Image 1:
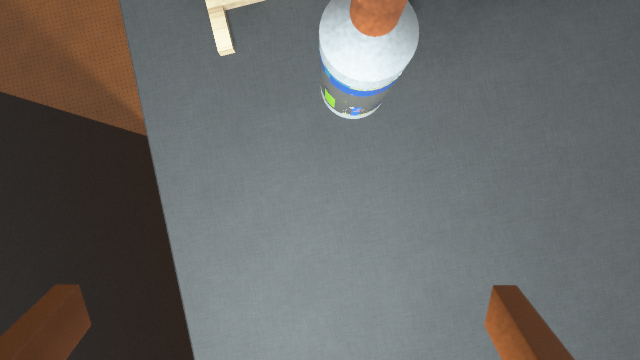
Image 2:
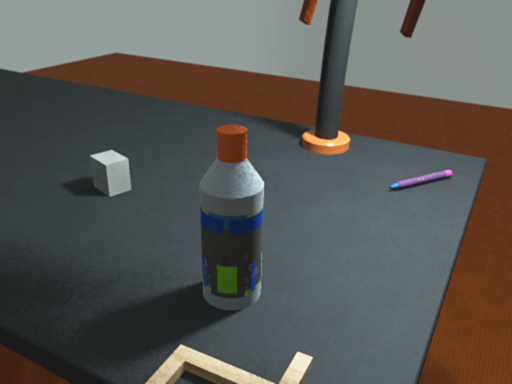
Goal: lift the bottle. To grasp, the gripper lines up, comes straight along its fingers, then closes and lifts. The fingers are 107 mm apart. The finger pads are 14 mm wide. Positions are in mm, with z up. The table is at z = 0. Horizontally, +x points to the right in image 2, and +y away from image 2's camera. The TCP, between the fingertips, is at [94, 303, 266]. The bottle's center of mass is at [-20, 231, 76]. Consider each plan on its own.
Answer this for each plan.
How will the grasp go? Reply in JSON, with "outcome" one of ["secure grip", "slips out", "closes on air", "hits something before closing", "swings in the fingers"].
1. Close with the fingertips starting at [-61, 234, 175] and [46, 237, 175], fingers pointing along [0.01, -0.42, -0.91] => {"outcome": "secure grip"}
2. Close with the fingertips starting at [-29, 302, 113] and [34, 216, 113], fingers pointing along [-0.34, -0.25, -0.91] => {"outcome": "slips out"}
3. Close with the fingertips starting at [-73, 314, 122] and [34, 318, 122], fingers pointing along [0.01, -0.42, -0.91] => {"outcome": "closes on air"}
